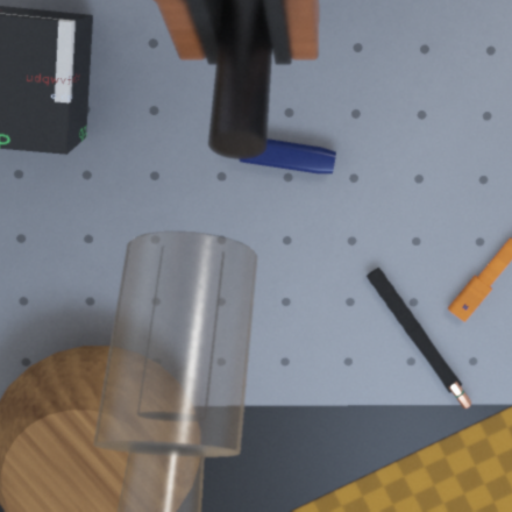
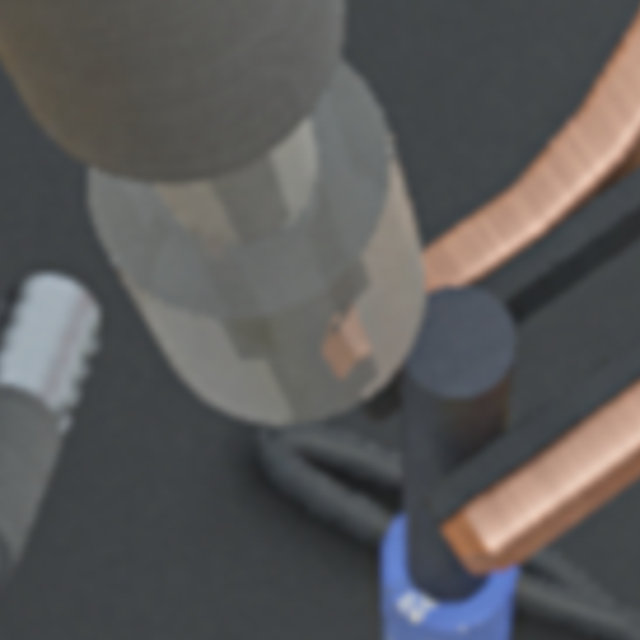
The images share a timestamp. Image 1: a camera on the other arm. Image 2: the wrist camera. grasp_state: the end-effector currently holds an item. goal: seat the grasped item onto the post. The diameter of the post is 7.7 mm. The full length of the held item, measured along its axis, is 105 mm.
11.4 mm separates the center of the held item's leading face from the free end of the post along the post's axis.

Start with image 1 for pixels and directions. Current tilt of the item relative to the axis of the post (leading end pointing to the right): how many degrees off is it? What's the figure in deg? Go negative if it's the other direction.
1.4
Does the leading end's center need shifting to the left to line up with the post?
No
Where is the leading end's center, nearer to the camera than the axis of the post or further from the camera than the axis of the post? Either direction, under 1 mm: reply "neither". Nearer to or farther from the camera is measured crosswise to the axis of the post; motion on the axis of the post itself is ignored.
Further
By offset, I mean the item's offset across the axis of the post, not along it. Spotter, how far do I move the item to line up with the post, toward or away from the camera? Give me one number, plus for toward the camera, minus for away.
+10 mm
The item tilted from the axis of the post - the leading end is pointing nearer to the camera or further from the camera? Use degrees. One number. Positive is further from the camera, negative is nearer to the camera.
-4.5
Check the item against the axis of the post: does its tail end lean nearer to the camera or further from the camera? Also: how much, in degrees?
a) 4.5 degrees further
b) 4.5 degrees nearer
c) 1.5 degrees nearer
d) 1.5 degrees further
a
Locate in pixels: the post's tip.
[237, 145]
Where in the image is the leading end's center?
[193, 251]
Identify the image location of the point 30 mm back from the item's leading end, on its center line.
[161, 497]
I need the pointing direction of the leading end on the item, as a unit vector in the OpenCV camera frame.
[0.04, -0.88, 0.47]
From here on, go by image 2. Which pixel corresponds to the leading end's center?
[289, 289]
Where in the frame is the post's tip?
[457, 340]
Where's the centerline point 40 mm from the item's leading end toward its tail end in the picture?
[201, 80]
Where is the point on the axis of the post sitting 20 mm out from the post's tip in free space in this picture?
[460, 251]
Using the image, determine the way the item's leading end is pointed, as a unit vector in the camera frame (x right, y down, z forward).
[0.08, 0.43, 0.90]
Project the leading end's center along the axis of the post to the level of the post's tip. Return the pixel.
[295, 338]
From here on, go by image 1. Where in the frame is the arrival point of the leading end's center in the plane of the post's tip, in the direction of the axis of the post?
[201, 175]
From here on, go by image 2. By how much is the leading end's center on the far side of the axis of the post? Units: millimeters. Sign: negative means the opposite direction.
1
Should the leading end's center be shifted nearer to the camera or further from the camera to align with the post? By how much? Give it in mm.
Nearer, 1 mm
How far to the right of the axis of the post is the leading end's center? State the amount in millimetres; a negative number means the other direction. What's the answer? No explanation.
-11
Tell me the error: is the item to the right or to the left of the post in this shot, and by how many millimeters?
To the left, 11 millimeters
